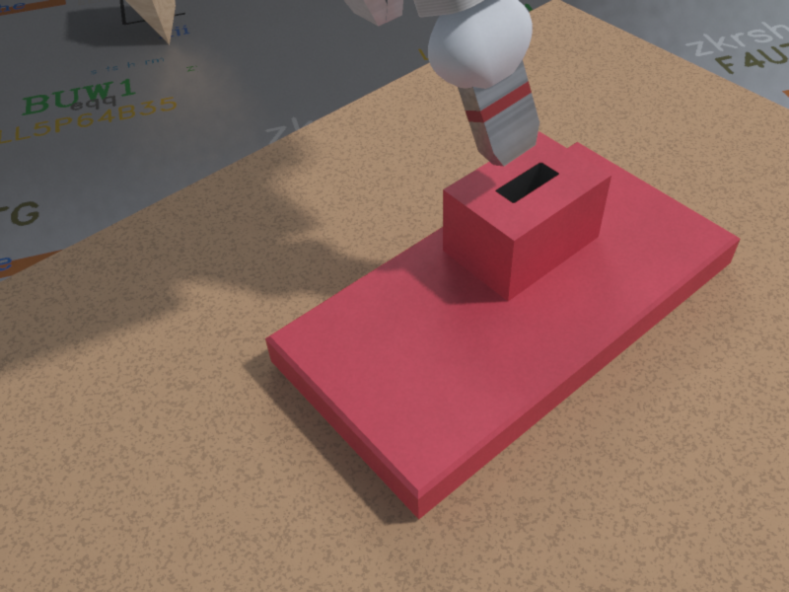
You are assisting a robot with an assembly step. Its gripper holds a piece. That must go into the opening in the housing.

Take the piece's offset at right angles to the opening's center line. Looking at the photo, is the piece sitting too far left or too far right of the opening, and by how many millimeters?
Too far left, 2.9 mm
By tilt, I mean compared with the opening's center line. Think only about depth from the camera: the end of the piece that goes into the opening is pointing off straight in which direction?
Toward the camera
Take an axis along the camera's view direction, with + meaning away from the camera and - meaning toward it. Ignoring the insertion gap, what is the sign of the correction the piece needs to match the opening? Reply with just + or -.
+
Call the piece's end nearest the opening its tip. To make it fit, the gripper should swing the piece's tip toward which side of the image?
Left
